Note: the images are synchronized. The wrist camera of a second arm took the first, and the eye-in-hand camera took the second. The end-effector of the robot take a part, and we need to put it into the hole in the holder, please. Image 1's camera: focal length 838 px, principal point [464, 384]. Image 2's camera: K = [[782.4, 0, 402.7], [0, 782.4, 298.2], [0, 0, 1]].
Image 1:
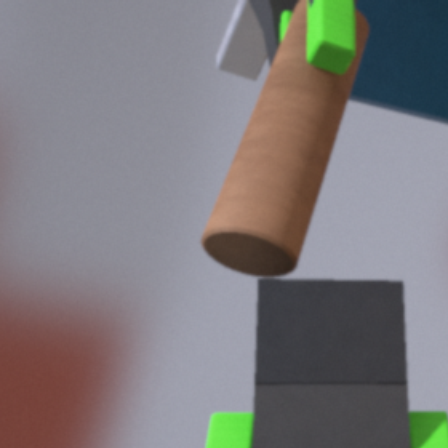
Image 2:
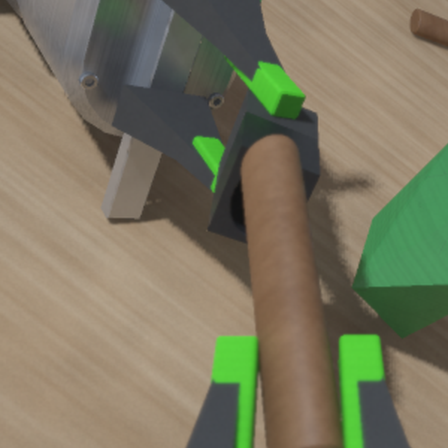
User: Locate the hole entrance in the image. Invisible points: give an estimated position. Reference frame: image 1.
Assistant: [331, 306]
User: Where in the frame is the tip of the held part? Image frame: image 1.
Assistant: [248, 255]
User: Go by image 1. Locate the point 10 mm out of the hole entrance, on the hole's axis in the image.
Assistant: [331, 254]
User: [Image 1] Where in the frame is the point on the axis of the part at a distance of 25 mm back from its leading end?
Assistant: [284, 155]
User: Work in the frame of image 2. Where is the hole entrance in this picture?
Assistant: [262, 203]
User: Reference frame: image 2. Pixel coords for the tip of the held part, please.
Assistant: [270, 163]
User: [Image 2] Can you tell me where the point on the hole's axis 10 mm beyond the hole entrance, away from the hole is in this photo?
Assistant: [261, 227]
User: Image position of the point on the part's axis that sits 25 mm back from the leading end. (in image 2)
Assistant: [281, 255]
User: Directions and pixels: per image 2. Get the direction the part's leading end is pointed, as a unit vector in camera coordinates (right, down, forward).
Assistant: [-0.19, -0.78, 0.60]
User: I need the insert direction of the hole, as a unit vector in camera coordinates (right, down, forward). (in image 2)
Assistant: [-0.11, -0.60, 0.80]
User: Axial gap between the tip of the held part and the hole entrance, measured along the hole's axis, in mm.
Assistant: 7.6 mm
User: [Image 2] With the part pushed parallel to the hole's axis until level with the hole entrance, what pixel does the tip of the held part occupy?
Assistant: [271, 146]
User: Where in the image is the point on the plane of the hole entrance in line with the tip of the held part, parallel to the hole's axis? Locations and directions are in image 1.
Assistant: [247, 296]
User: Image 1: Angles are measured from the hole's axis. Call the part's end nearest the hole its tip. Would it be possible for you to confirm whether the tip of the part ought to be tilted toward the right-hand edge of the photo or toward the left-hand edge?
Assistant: It ought to be tilted toward the right-hand edge.
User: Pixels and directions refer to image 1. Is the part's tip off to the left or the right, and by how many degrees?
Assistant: The left, 12°
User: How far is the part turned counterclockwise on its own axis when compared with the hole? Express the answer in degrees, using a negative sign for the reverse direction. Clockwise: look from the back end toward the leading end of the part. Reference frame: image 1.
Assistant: 4
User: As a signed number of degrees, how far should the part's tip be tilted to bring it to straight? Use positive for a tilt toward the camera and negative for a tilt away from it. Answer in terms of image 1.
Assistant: -11°
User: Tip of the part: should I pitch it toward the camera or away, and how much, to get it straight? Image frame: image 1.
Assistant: Away, 11°
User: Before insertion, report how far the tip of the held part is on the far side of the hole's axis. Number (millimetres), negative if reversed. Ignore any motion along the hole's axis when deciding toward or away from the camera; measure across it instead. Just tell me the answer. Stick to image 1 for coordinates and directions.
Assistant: -2.4
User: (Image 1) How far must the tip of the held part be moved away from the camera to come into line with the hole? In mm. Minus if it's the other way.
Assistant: 2.4
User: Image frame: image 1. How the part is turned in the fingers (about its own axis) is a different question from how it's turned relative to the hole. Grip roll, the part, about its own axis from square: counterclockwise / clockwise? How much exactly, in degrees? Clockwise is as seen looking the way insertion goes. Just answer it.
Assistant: 19° clockwise
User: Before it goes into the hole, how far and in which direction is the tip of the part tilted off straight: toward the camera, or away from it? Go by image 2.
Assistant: 15° toward the camera
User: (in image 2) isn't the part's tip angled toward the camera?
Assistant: yes
